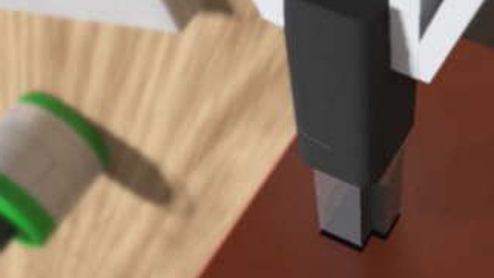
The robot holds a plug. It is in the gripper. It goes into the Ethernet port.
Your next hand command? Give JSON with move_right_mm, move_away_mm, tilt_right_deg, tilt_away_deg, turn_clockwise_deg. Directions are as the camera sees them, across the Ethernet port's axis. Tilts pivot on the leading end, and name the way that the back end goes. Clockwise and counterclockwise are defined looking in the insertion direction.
{"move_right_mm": 0.0, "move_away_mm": 0.0, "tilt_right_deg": 0, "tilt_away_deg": 0, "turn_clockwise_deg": 0}
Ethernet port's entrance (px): (359, 212)
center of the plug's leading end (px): (359, 207)
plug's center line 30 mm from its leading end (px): (355, 51)
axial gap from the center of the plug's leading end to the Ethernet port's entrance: 1.4 mm
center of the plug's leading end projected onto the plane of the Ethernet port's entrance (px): (359, 212)
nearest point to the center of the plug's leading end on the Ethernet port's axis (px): (359, 207)
